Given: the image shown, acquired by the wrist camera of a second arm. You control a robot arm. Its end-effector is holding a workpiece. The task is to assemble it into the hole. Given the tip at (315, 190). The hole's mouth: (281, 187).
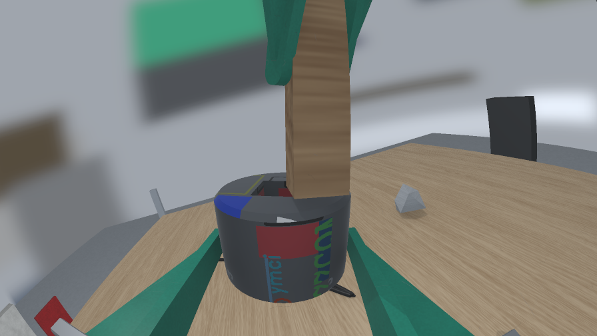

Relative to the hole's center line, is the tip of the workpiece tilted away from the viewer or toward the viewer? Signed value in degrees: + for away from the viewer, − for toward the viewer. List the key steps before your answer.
If it were straight, the workpiece would be seen about 72° from end-on
It's seen about 76° from end-on
Its tail end leans 76 - 72 = 4° away from the viewer, so its tip points toward the viewer
=> -4
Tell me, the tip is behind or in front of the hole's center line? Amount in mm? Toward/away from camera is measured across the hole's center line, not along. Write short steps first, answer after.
Tip at (315, 190), hole at (281, 187)
Gap along the axis ≈ 3.6 mm
Pushed straight in, it lands at (315, 199)
Its miss has a component of 12.2 px toward the viewer
Scale that way ≈ 0.83 px/mm
Offset = 12.2 / 0.83 = 14.7 mm
=> in front, 14.7 mm
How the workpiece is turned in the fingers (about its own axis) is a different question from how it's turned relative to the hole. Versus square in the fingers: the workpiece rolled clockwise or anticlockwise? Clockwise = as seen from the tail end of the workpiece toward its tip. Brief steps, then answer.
Across its tip, its midline runs from (289, 191) to (339, 188)
Square in the fingers, that would run from (295, 194) to (332, 186)
So it's rolled about 30° clockwise
=> clockwise
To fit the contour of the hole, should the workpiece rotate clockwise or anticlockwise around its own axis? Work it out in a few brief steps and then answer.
Across its tip, its midline runs from (289, 191) to (339, 188)
Matched to the hole, that would run from (289, 189) to (341, 190)
So it's rolled about 17° anticlockwise
=> clockwise
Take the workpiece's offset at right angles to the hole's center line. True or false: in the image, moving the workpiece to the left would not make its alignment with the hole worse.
True
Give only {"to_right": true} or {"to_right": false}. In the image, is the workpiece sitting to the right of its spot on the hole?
{"to_right": true}
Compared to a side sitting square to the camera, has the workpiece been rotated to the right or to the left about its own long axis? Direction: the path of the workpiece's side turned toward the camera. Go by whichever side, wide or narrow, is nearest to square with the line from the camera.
right
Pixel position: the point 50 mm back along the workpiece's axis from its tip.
(314, 51)
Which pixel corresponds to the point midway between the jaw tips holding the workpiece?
(308, 88)
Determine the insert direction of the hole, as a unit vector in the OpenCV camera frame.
[0.02, 0.98, 0.22]
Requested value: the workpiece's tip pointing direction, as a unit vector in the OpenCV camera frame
[0.01, 0.99, 0.15]
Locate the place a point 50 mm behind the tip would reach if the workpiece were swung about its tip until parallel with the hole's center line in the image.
(313, 48)
